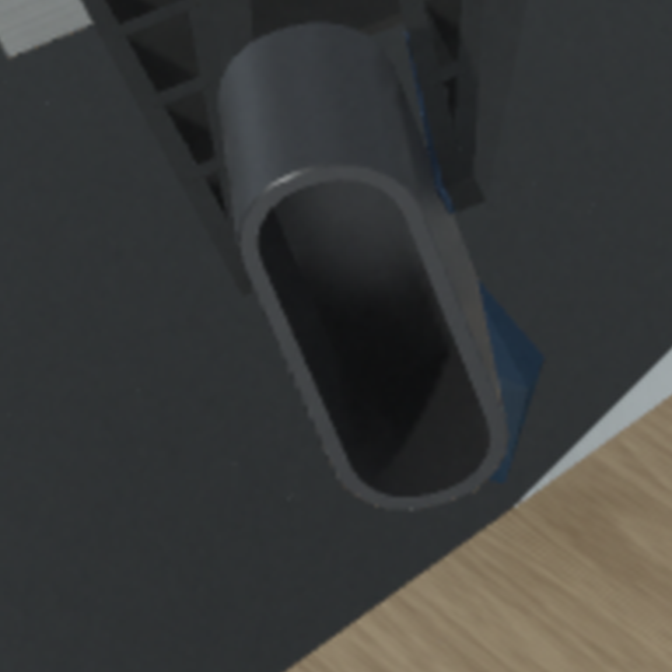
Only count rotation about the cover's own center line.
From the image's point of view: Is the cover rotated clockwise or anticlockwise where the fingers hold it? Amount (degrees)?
5 deg clockwise
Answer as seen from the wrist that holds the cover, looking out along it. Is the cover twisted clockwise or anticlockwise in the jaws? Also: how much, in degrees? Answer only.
5 deg anticlockwise
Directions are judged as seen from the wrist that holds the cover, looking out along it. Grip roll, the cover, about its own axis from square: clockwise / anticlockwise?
anticlockwise
